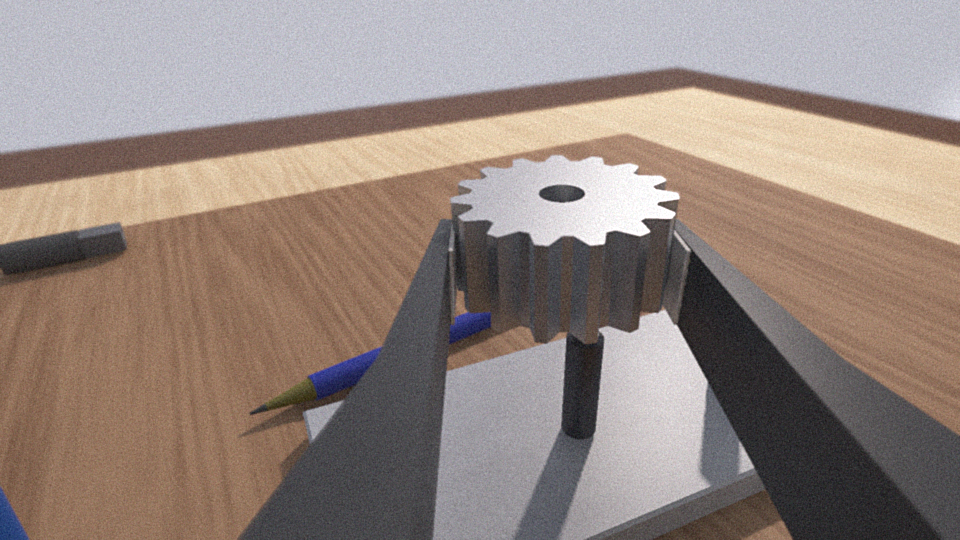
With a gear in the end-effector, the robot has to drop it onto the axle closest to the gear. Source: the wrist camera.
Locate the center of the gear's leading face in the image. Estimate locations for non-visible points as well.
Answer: (559, 281)

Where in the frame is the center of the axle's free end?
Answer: (585, 332)

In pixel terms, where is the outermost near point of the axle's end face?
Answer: (585, 340)

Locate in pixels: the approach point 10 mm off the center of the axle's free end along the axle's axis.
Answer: (588, 298)

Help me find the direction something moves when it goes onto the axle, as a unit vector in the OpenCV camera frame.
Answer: [0.02, 0.88, 0.48]

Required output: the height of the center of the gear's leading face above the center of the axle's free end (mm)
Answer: 16.6 mm

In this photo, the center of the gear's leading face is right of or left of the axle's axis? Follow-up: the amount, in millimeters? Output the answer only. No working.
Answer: Left, 6.9 mm

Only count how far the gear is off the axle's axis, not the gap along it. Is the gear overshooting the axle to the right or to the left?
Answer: left

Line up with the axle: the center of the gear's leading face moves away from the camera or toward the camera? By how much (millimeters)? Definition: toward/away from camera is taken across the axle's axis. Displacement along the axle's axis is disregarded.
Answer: Away, 4.4 mm

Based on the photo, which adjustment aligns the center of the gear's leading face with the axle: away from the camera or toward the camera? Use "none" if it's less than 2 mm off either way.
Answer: Away

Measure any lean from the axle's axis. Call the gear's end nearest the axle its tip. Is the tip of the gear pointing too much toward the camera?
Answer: No

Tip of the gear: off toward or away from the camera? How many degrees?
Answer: Away, 2°

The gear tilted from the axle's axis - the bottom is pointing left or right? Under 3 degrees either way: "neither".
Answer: neither

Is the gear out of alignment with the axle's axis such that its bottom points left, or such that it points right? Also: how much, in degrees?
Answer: Right, 1 degree
